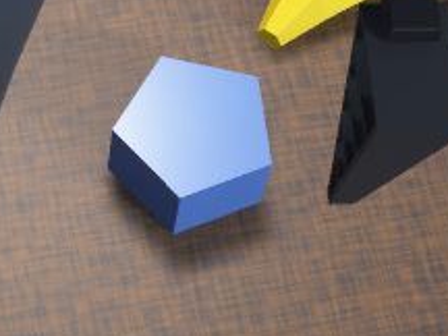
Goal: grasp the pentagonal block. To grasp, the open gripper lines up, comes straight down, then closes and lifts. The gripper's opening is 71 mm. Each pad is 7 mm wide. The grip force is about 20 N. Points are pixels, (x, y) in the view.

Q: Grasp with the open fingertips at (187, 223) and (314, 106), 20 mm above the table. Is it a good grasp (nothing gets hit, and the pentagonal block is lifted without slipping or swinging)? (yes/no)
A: no
